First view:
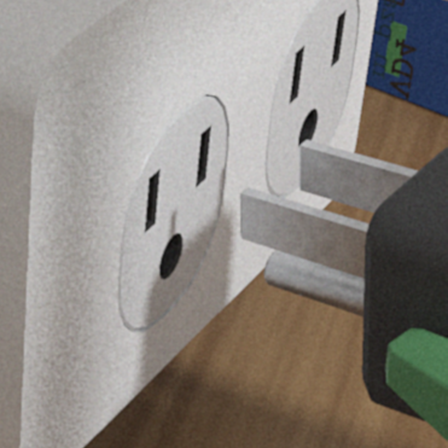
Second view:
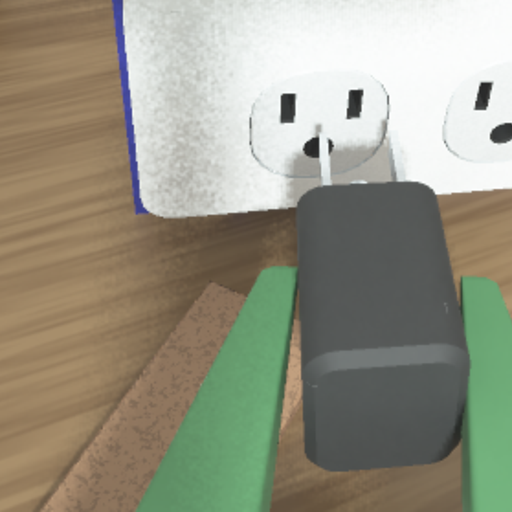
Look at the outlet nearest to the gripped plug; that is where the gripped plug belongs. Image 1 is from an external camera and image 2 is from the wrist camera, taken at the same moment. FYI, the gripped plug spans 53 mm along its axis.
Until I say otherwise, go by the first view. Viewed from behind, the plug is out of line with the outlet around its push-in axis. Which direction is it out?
Counterclockwise
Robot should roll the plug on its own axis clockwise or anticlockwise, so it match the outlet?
clockwise
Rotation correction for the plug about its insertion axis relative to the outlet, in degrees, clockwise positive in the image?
+4
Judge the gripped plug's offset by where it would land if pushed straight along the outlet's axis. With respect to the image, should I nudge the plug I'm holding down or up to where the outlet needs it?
down
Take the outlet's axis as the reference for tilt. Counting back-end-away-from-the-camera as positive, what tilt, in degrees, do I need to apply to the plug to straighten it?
8 degrees
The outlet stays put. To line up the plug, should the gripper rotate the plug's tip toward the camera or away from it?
Rotate the tip 8° toward the camera.
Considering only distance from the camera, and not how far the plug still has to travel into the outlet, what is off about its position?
It is too far from the camera
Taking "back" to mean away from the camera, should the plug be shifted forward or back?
forward
